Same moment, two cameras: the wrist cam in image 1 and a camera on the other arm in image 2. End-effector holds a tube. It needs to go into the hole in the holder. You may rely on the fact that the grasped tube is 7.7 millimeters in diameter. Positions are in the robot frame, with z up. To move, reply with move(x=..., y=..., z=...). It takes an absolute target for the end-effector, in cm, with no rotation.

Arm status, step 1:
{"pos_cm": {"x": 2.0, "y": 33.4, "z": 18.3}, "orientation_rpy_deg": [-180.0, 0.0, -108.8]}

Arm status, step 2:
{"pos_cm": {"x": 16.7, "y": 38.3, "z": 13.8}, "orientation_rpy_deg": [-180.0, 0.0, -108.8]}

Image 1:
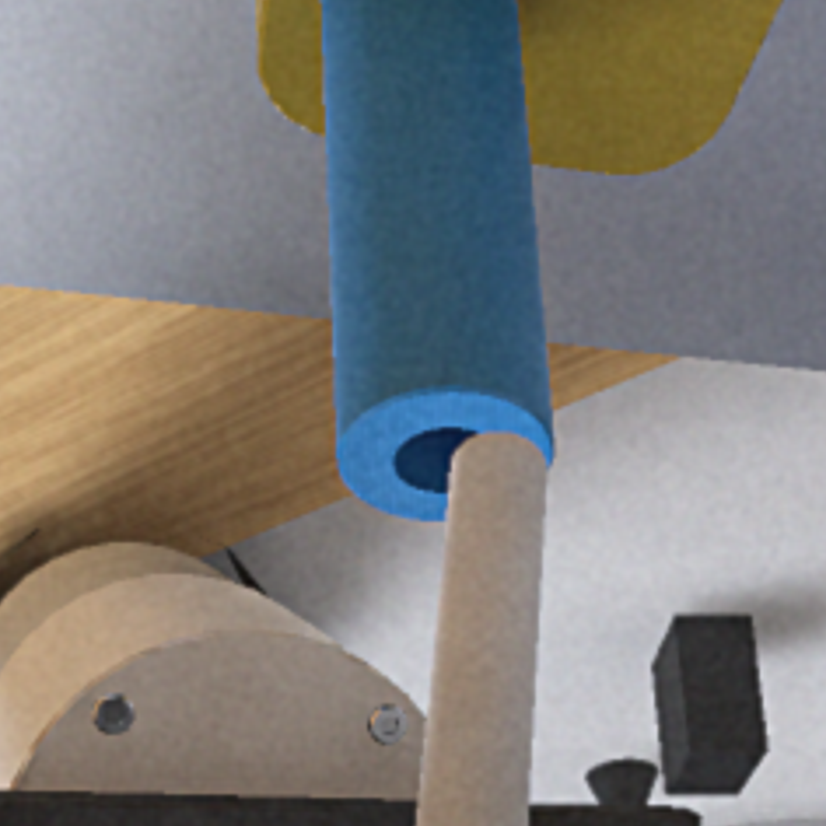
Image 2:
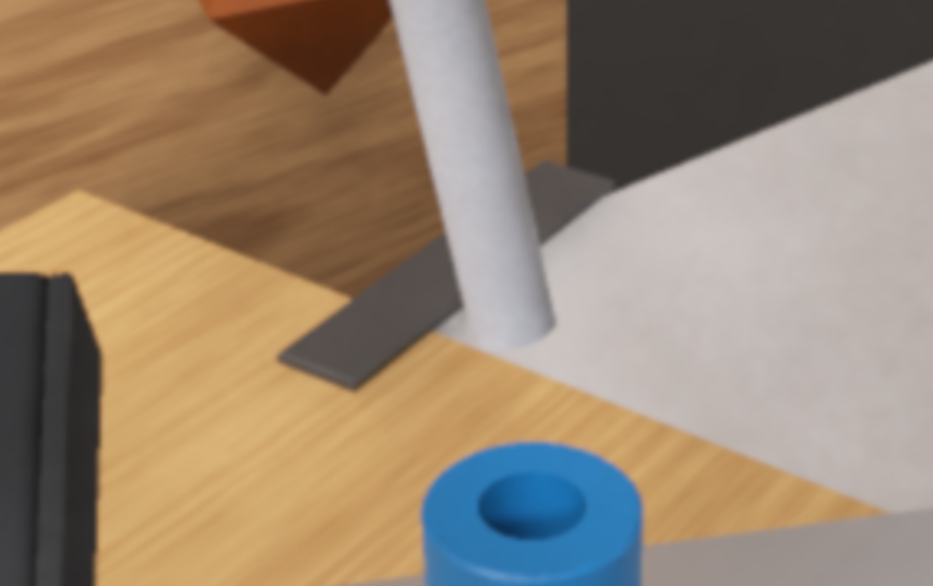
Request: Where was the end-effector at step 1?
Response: {"x": 2.0, "y": 33.4, "z": 18.3}
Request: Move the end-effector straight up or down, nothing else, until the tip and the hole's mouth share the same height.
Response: move(x=16.7, y=38.3, z=12.8)
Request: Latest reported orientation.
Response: [-180.0, 0.0, -108.8]
